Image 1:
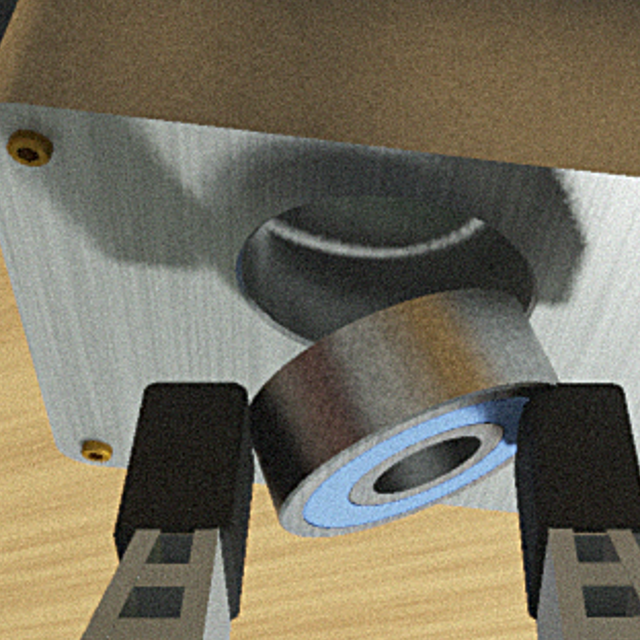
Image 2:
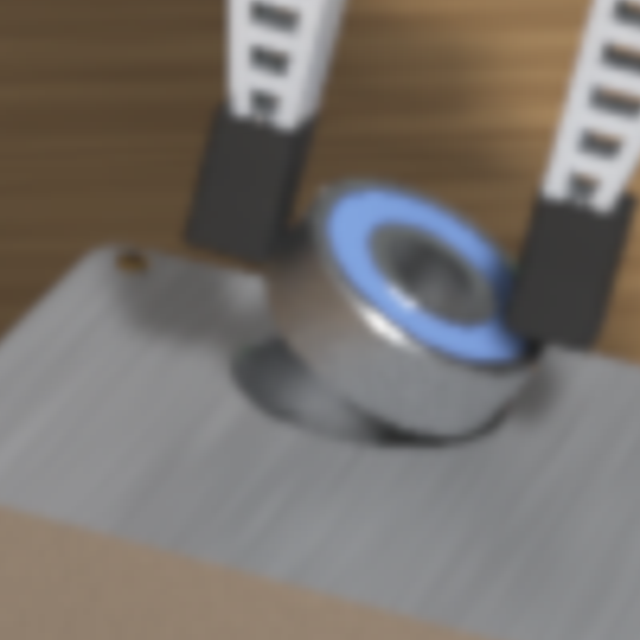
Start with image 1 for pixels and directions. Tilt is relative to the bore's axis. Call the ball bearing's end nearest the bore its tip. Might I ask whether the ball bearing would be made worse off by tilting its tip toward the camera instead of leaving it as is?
Yes
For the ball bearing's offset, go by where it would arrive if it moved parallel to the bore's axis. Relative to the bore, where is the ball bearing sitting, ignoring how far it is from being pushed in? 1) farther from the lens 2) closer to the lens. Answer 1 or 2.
1
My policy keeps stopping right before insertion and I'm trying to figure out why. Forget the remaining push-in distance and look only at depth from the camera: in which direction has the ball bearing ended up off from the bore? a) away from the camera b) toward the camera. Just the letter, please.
a
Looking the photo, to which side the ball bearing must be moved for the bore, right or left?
Left
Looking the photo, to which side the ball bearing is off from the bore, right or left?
Right
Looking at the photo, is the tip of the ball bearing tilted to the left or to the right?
To the left.
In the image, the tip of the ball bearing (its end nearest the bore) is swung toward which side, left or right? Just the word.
left
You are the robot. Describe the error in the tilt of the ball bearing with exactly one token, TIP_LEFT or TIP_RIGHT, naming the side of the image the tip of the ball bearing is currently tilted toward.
TIP_LEFT
